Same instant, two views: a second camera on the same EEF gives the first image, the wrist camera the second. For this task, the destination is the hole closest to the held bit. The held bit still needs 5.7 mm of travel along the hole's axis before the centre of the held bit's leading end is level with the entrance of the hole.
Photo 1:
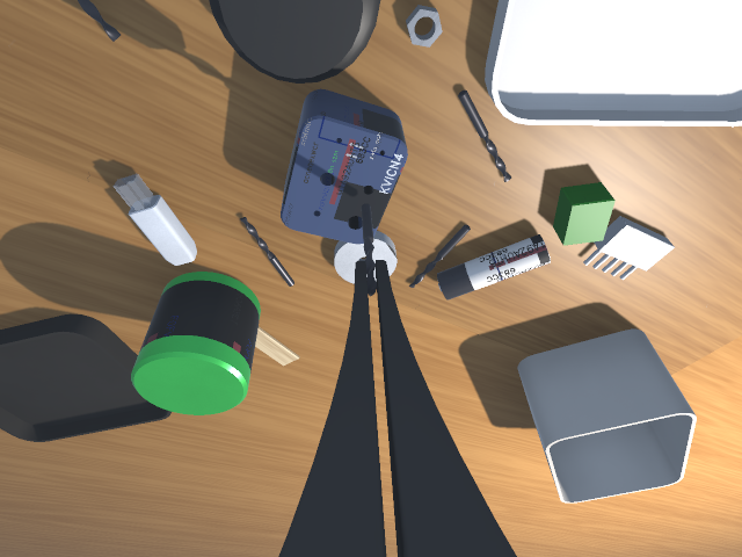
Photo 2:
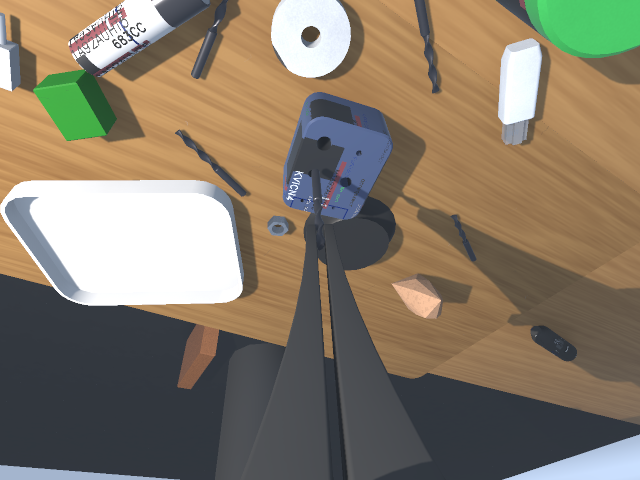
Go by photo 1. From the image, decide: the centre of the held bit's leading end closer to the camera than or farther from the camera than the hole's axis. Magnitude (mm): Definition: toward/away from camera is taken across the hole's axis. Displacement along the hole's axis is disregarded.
5.3 mm farther
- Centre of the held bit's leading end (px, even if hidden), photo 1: [366, 206]
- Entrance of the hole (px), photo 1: [368, 190]
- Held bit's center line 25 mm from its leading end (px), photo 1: [368, 240]
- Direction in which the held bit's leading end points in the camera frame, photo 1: [-0.05, -0.71, 0.71]
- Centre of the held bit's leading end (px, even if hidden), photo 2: [315, 171]
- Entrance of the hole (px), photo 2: [312, 173]
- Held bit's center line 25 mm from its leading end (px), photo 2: [317, 201]
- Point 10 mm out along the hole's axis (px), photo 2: [313, 184]
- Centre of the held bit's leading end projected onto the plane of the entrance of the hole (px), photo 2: [315, 165]
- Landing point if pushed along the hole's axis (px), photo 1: [365, 199]
